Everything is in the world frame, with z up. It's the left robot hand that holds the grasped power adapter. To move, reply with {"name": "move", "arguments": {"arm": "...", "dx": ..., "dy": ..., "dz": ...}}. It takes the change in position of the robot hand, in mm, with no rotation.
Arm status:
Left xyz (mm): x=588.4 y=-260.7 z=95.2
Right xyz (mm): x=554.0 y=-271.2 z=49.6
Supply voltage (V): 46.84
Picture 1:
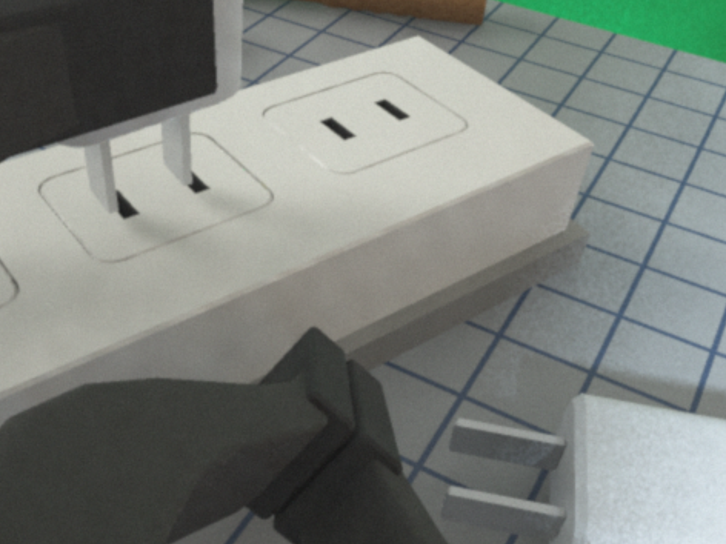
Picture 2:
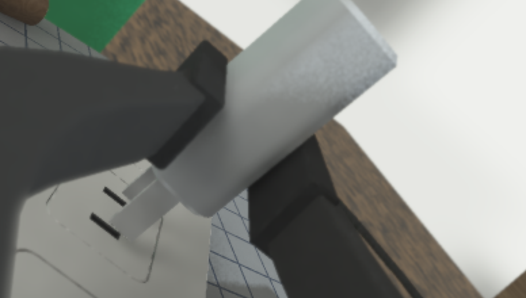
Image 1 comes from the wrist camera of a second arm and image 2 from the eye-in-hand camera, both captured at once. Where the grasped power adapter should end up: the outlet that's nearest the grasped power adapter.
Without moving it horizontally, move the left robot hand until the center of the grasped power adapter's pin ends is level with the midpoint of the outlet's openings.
{"name": "move", "arguments": {"arm": "left", "dx": 0.0, "dy": 0.0, "dz": -3.2}}
